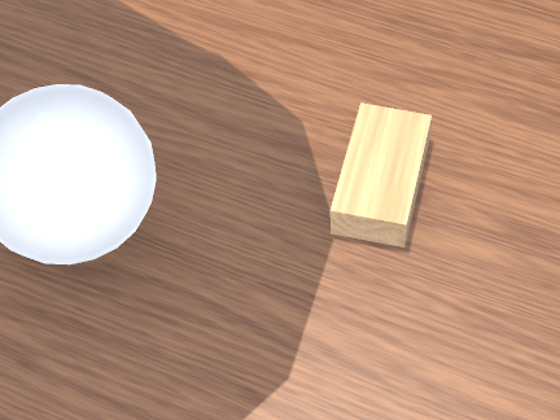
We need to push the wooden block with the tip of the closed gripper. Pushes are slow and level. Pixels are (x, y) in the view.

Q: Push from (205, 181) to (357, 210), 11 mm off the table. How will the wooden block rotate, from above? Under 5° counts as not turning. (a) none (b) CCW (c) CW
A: b

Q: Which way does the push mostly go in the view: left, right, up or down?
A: right
